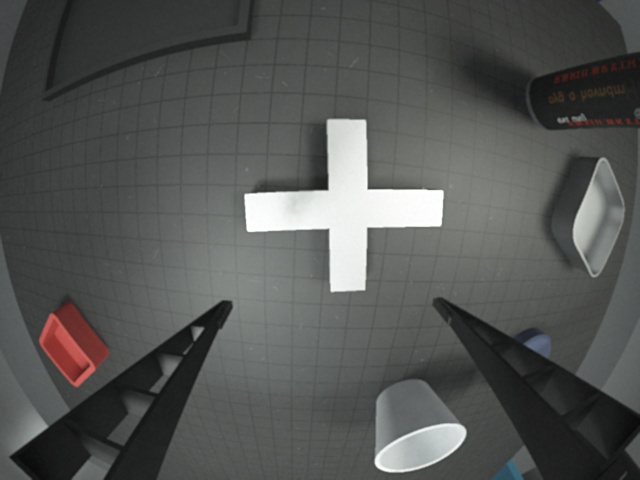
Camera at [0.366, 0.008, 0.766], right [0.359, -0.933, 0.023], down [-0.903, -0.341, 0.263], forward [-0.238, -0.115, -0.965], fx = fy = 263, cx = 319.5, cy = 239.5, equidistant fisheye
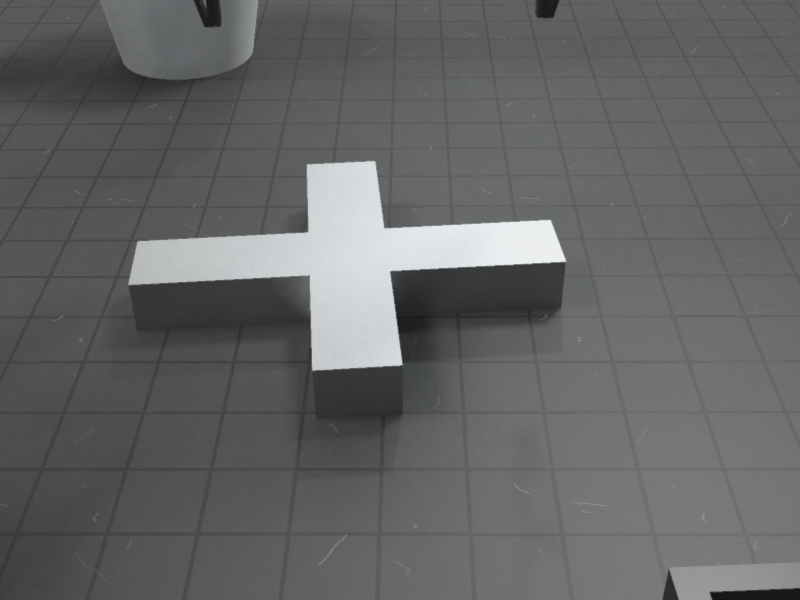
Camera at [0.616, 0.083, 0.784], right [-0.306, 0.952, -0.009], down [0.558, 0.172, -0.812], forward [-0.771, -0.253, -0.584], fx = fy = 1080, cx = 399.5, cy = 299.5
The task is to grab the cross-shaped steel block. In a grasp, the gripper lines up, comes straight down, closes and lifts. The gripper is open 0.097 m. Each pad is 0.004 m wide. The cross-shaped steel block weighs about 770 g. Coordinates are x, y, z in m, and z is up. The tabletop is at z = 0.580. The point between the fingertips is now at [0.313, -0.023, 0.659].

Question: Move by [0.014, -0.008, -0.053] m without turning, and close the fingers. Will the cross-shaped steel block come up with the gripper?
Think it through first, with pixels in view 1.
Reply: Open fingertips: [272, 249] and [419, 249]
Their height above the table: 0.026 m
Way in: clear.
Between the pads: nothing. They close 0.009 m short of it.
Answer: No

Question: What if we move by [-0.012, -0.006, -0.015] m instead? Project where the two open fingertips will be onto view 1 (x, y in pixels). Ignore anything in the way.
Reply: [245, 313] and [420, 310]

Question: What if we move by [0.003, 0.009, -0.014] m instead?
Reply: [225, 280] and [411, 280]

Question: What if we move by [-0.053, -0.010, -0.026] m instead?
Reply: [241, 353] and [388, 352]

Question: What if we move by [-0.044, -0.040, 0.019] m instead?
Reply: [282, 412] and [457, 396]

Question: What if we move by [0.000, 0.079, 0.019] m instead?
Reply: [81, 257] and [269, 263]

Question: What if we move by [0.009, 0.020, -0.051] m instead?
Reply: [230, 242] and [381, 242]

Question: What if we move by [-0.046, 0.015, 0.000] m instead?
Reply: [192, 358] and [366, 364]
